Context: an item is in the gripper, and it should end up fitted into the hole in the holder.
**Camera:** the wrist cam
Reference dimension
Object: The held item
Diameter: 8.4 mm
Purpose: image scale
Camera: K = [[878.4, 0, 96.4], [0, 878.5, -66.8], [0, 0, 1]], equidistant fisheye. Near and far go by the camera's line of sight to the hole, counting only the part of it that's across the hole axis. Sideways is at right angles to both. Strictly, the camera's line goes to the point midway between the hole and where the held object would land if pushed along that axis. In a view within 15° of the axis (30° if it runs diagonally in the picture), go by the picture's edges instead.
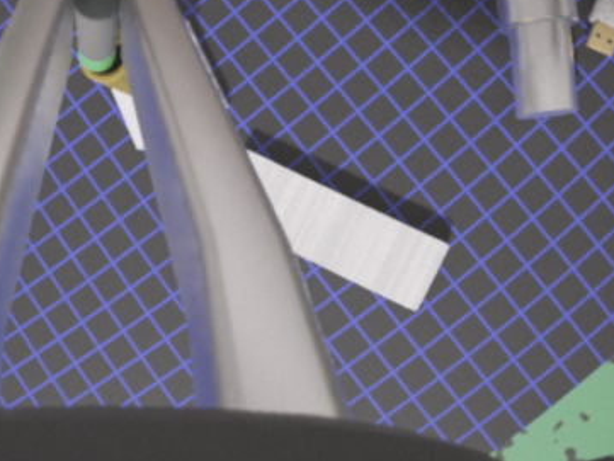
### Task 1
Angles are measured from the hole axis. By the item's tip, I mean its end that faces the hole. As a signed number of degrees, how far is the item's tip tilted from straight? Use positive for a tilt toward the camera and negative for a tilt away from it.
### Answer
-16°
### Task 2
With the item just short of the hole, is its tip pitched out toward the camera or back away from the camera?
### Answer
Back away from the camera
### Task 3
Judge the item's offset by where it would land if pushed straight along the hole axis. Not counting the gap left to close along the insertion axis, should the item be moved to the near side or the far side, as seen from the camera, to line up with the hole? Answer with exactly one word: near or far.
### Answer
near
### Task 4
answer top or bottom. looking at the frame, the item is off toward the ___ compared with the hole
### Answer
bottom
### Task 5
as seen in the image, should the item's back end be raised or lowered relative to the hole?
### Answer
it should be lowered.
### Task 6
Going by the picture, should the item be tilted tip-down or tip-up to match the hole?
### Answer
tip-up
